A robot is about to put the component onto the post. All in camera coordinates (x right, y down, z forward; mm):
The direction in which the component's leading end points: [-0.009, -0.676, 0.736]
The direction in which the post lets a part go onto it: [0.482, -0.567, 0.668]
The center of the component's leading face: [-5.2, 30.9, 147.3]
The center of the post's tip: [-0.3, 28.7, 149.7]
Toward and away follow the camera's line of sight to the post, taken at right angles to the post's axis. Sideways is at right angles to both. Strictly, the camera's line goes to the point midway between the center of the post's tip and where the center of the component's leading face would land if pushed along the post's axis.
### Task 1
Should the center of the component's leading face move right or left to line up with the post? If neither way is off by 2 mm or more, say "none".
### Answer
right

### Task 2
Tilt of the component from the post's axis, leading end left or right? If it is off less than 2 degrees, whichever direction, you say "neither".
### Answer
left

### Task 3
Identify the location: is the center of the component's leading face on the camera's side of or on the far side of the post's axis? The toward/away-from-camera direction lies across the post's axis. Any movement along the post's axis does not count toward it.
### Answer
far side
